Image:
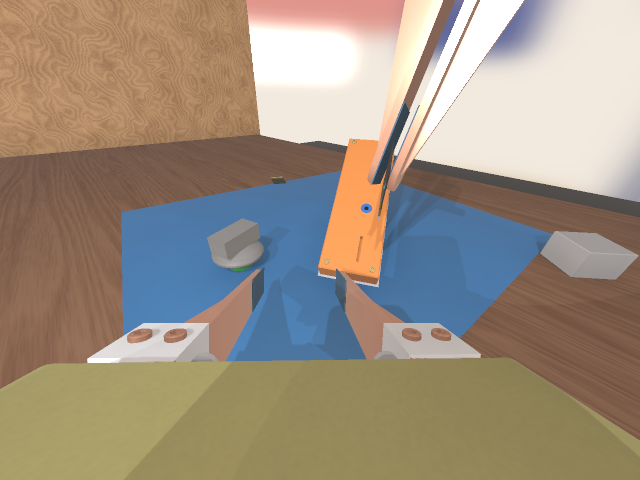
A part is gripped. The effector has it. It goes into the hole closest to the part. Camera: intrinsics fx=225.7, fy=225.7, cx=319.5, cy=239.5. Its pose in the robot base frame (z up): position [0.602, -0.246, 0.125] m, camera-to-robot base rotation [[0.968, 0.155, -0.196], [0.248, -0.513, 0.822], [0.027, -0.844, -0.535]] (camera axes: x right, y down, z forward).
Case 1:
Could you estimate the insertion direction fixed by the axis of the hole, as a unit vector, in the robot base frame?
[0.00, 0.52, -0.85]

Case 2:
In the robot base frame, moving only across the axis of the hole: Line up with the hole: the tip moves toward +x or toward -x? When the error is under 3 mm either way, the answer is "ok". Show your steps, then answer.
Move to the right ≈ -8.4 mm, along [1.00, -0.01, -0.01]
Move away from the viewer ≈ -2.5 mm, along [0.01, 0.85, 0.52]
x: -8.4 × 1.0 + -2.5 × 0.01 = -8.4 mm
Answer: -x

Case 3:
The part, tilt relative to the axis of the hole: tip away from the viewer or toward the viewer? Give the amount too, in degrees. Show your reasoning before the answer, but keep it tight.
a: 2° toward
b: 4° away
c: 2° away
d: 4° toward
Tip at (380, 204)
30 mm back along its center line: (389, 162)
If it were straight, that would be at (389, 164)
The difference has a component of 2.1 px away from the viewer
At about 1.7 px/mm, that's 2.1 / 1.7 = 1.2 mm
Its rear end leans asin(1.2 / 30) = 2° that way, so its tip points toward the viewer
Answer: a

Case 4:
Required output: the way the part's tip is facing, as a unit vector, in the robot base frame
[-0.01, 0.49, -0.87]

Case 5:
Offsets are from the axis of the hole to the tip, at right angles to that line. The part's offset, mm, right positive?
8.4 mm

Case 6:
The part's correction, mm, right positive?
-8.4 mm

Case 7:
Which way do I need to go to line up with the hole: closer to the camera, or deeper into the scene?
Closer to the camera.

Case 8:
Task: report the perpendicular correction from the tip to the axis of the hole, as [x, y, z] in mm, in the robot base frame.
[-8.4, -2.0, -1.2]

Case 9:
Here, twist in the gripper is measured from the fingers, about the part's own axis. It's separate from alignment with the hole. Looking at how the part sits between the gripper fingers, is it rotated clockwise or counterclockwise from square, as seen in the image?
Counterclockwise

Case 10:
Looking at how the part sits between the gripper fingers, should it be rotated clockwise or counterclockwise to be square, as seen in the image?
Clockwise
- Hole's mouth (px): (359, 248)
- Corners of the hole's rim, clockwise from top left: (360, 236), (362, 236), (358, 261), (356, 261)
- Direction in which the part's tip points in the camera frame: [0.09, 0.48, 0.87]
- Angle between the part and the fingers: 42°
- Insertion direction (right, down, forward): [0.11, 0.45, 0.89]
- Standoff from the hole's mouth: 56.2 mm
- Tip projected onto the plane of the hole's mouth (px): (370, 247)
